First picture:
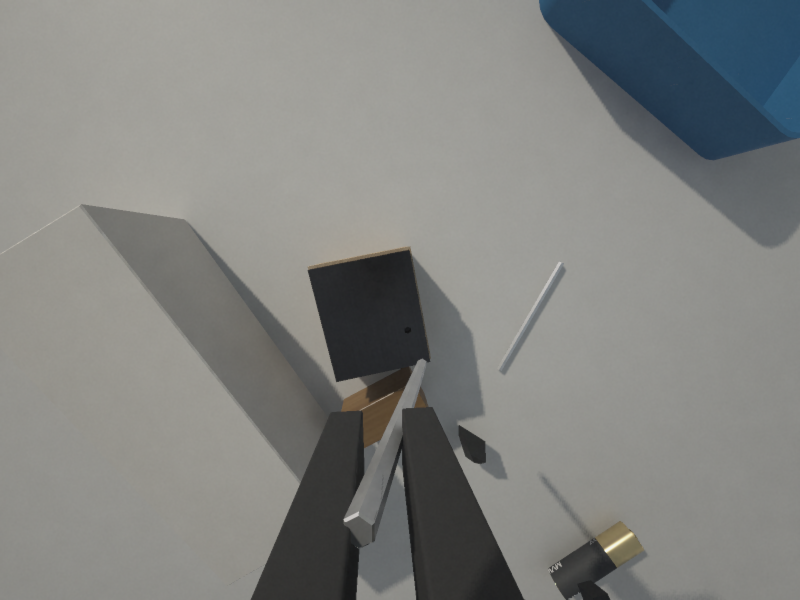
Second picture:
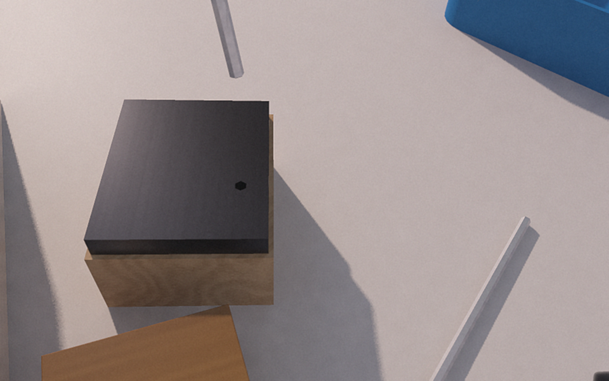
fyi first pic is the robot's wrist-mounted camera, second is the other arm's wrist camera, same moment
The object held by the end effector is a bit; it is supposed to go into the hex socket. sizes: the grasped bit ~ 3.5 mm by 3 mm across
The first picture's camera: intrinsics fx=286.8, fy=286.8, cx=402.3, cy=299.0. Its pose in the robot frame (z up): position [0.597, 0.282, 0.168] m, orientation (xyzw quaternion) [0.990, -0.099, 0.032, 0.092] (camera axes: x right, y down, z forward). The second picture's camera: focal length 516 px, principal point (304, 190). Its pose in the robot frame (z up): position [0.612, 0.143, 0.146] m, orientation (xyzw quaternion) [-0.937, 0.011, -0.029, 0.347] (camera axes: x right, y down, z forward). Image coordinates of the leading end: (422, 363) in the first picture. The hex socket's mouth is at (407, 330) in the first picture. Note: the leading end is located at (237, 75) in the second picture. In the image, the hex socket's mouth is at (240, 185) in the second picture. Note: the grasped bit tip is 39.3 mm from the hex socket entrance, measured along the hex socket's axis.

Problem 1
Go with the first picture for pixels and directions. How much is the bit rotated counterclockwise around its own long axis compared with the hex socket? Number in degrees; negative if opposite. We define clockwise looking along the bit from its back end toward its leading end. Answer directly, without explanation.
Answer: -11
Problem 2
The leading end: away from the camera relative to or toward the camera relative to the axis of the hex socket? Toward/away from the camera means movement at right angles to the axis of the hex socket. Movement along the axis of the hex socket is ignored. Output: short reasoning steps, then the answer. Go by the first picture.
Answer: The first picture: leading end at (422, 363), hex socket at (407, 330)
The second picture: leading end at (237, 75), hex socket at (240, 185)
Let g be the gap along the axis, d the offset away from the first picture's camera, and s the offset to the right in the first picture
s ≈ 0.9 mm
In the first picture it looks 12.7 mm out along the axis: 0.3 g + 0.96 d - 0.01 s = 12.7
In the second picture it looks 25.1 mm out along the axis: 0.66 g - 0.75 d + 0.04 s = 25.1
Solving: g = 39.1 mm, d = 1.0 mm
So: away
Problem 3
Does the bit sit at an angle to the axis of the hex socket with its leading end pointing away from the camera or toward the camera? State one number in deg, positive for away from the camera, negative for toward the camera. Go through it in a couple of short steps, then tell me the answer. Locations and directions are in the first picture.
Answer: Leading end at (422, 363)
50 mm back along its center line: (400, 419)
If it were straight, that would be at (462, 470)
The difference has a component of 60.7 px toward the camera
At about 4.81 px/mm, that's 60.7 / 4.81 = 12.6 mm
Its back end leans asin(12.6 / 50) = 15° that way, so its leading end points away from the camera
So: 15
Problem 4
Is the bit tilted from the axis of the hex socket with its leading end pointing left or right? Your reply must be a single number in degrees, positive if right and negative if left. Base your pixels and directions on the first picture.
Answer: 8
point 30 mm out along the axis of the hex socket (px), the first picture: (415, 352)
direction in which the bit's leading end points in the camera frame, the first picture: [0.14, 0.01, 0.99]
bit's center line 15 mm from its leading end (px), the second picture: (221, 10)
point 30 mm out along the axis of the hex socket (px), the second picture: (235, 104)
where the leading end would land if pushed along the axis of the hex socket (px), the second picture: (244, 188)
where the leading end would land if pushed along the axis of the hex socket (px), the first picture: (410, 331)
